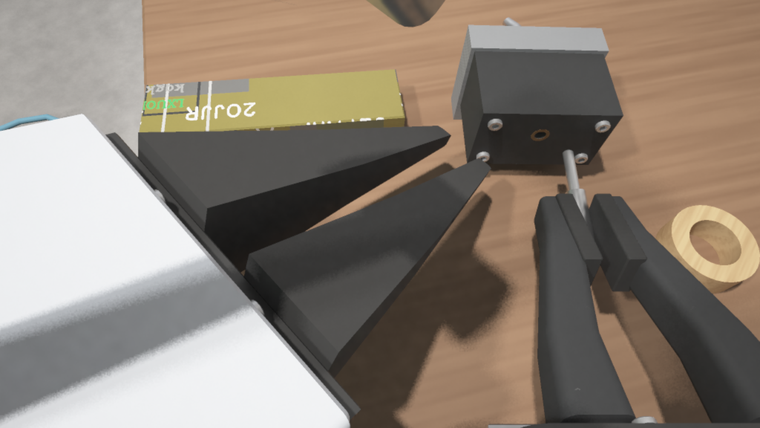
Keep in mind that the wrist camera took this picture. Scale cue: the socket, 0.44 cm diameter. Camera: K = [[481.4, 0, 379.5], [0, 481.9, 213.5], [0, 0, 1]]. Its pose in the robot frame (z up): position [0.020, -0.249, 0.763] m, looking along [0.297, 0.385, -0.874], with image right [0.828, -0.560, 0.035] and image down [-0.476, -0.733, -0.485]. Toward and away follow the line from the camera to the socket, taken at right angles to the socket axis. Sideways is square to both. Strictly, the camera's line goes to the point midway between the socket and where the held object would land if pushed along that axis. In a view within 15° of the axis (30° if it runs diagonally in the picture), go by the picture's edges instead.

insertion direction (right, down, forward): [-0.01, -0.87, 0.49]
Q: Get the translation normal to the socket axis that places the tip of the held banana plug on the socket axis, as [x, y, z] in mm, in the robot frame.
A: [-9.0, 6.0, 3.2]
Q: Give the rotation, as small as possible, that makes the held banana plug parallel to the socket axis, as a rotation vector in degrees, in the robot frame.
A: [-4, 2, 1]
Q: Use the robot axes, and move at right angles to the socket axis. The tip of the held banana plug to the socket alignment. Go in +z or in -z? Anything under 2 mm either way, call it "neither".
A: +z
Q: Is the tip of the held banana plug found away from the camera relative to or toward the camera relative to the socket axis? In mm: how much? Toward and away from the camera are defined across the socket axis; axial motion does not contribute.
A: away, 7.6 mm
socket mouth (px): (540, 135)
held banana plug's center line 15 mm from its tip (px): (573, 186)
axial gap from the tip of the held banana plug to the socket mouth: 5.3 mm
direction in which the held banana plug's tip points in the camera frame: [0.01, -0.91, 0.42]
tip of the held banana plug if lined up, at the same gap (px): (542, 146)
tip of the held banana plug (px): (567, 151)
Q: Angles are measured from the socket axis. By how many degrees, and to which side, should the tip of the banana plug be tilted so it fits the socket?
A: 2.6° to the left
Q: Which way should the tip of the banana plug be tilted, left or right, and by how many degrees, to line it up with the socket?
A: Left, 2.6 degrees
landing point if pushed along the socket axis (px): (564, 140)
